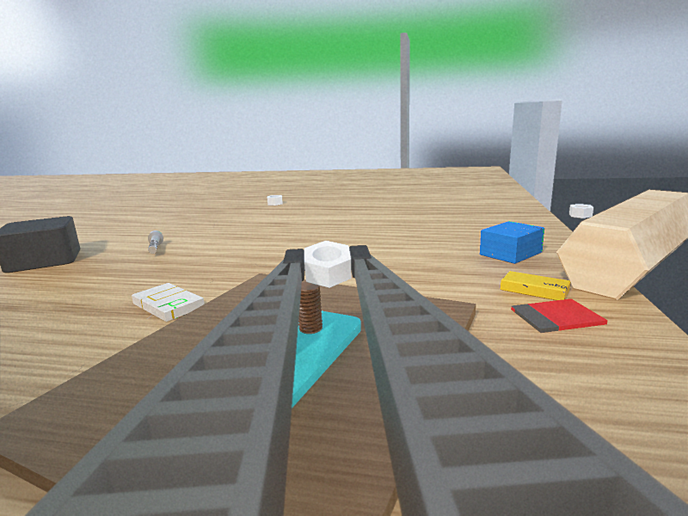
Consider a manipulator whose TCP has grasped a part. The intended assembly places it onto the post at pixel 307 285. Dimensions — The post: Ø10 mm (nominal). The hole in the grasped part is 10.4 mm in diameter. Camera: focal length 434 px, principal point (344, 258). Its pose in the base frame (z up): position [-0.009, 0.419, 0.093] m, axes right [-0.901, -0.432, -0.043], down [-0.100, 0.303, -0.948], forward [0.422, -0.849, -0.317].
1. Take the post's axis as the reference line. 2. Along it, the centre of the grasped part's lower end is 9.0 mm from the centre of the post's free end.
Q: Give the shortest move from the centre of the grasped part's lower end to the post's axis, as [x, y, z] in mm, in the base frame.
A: [13.0, -6.4, 0.0]

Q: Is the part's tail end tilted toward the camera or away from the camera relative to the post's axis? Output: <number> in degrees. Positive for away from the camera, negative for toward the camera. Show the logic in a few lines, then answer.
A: If it were straight, the part would be seen about 70° from end-on
It's seen about 56° from end-on
Its tail end leans 70 - 56 = 14° toward the camera, so its lower end points away from the camera
=> -14

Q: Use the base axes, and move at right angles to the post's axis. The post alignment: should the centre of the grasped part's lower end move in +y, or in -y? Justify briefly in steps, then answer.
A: Move right ≈ -8.0 mm, along [-0.86, -0.50, 0.00]
Move away from the camera ≈ 12.1 mm, along [0.50, -0.86, 0.00]
y: -8.0 × -0.5 + 12.1 × -0.86 = -6.4 mm
=> -y

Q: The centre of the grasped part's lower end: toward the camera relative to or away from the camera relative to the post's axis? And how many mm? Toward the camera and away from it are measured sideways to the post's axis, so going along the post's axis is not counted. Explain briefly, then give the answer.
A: Lower end at (328, 273), post at (307, 285)
Gap along the axis ≈ 9.0 mm
Pushed straight on, it lands at (329, 296)
Its miss has a component of 12.2 px toward the camera
Scale that way ≈ 1.0 px/mm
Offset = 12.2 / 1.0 = 12.2 mm
=> toward, 12.2 mm

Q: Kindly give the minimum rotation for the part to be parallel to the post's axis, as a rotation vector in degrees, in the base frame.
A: [12, 7, 0]
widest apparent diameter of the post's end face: 24 px
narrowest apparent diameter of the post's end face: 9 px
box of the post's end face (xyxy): [295, 281, 319, 290]
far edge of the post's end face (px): (307, 281)
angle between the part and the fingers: 77°
